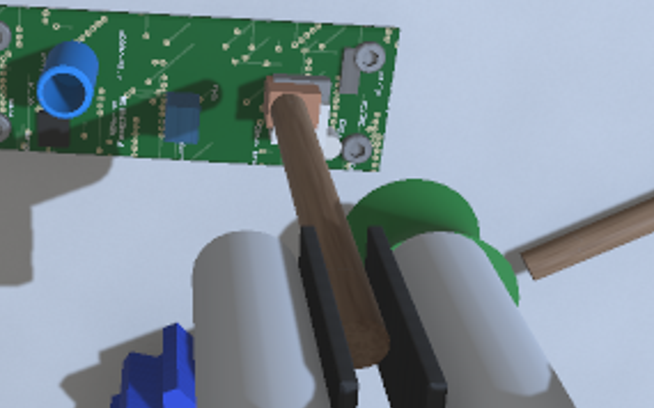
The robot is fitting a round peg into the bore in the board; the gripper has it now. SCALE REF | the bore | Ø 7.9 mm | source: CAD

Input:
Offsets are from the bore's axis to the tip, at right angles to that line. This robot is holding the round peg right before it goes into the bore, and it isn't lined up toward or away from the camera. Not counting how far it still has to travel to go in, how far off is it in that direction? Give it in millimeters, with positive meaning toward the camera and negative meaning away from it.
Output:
-1.1 mm

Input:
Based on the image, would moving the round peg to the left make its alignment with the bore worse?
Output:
No

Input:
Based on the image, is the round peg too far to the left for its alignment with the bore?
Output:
No
